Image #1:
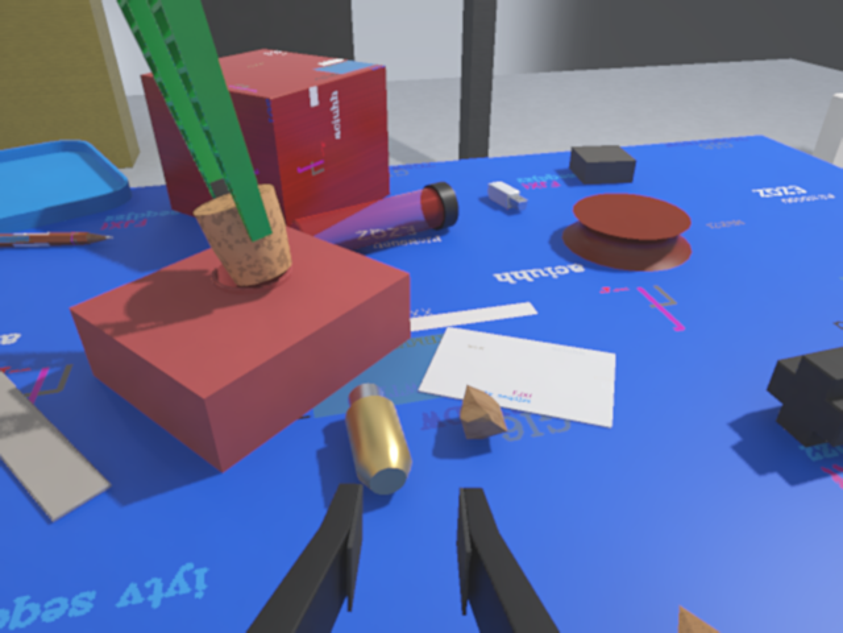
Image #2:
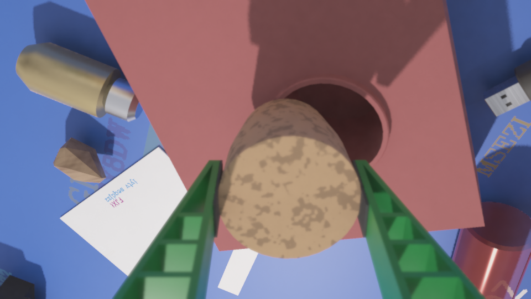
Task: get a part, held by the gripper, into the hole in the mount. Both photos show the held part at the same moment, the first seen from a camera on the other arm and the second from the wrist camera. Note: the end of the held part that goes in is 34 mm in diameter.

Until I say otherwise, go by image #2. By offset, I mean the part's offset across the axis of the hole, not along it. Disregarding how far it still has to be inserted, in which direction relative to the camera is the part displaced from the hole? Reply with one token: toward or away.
away
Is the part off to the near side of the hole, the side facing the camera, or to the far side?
far
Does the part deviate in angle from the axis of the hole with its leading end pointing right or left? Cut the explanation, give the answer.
left
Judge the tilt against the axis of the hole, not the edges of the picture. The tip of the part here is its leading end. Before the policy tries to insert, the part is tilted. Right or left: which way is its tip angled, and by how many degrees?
Left, 11 degrees
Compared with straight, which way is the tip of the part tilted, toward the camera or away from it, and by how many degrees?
Away from the camera, 12°
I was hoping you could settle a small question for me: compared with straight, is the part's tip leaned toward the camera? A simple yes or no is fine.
No
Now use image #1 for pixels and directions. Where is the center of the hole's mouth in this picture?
(251, 269)
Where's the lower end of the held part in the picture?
(263, 271)
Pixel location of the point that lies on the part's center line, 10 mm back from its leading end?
(255, 252)
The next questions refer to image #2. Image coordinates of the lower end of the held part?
(284, 140)
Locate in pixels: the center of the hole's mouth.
(326, 132)
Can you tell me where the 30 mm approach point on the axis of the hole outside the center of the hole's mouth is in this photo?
(310, 194)
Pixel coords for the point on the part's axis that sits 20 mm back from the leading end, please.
(287, 171)
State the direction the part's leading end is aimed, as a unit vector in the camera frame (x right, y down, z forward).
[0.00, -0.44, 0.90]
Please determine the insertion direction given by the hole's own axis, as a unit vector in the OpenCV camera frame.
[0.23, -0.57, 0.79]
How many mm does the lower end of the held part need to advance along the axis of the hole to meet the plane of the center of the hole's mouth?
4.0 mm
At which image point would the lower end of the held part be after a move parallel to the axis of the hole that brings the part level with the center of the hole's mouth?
(287, 133)
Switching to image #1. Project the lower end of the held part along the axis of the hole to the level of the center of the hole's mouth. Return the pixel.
(264, 279)
